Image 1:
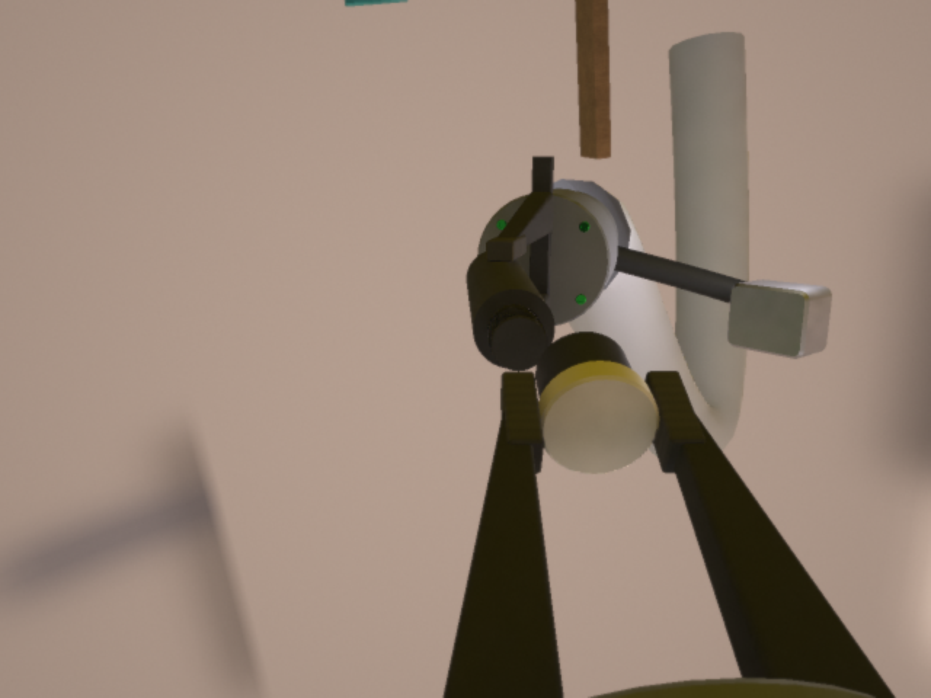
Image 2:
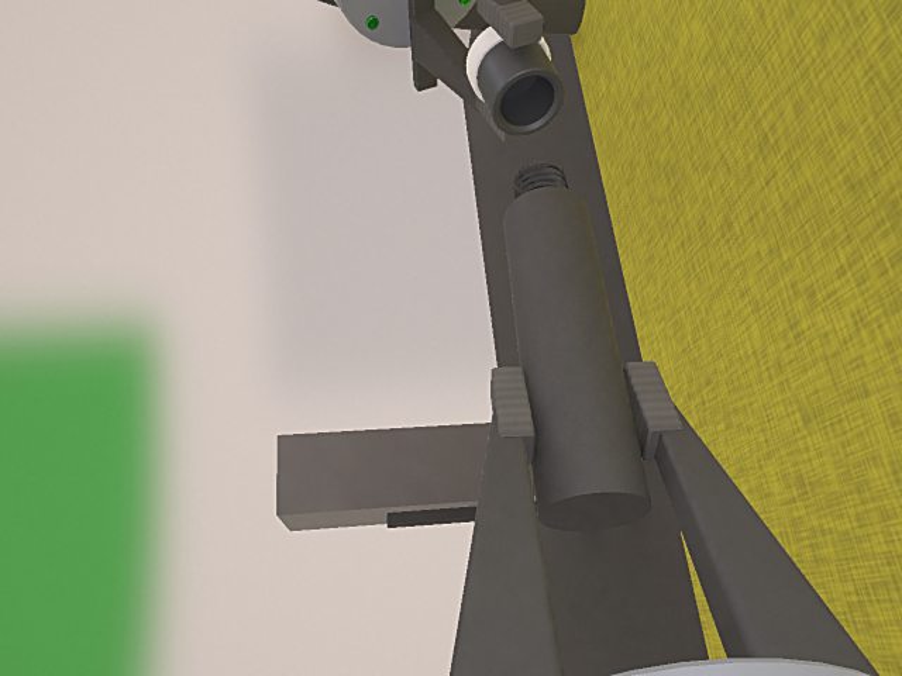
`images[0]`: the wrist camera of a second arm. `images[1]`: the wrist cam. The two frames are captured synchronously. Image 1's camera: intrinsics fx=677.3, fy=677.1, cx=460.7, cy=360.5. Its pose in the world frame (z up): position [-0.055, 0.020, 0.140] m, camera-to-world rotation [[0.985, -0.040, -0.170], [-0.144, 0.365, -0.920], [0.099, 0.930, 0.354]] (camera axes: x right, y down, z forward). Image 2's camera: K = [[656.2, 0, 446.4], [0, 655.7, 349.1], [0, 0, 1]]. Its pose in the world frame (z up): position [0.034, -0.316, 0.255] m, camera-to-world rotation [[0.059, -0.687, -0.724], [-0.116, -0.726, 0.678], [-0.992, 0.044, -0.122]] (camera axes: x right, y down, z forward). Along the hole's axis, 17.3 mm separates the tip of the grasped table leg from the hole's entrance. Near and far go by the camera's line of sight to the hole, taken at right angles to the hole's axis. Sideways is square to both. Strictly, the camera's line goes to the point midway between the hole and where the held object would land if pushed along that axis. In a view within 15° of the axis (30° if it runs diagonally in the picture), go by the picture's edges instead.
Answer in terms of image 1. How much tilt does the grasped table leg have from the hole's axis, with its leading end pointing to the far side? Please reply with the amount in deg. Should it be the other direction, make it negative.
-11
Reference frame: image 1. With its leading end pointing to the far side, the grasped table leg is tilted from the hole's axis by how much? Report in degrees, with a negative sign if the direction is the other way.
-11
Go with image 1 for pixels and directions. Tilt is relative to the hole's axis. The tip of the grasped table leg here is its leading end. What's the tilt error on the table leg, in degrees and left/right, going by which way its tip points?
4° right
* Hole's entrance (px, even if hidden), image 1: (581, 372)
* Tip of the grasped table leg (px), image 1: (519, 344)
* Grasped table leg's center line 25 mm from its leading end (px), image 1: (511, 322)
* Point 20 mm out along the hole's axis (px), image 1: (569, 335)
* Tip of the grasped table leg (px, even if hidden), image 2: (539, 179)
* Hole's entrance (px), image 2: (528, 104)
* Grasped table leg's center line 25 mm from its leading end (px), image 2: (549, 242)
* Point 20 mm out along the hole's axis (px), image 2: (551, 147)
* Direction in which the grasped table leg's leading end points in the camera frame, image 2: [-0.04, -0.83, 0.55]
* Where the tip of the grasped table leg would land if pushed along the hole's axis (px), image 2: (521, 143)
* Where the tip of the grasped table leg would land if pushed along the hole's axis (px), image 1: (525, 376)
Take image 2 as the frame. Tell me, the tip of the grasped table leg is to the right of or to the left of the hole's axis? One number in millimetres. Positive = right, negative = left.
-7.1
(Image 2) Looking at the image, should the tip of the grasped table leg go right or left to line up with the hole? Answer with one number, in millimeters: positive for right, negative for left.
7.1
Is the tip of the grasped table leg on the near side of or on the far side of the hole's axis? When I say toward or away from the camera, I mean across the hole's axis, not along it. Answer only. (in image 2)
Far side
